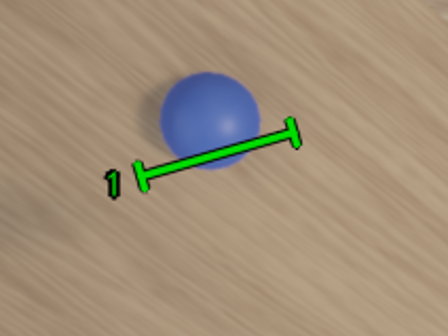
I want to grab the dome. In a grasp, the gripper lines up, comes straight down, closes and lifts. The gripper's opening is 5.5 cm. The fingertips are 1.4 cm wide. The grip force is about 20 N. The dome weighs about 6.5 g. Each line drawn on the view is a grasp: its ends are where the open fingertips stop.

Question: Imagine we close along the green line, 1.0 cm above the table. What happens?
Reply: It slips out of the fingers as they lift.
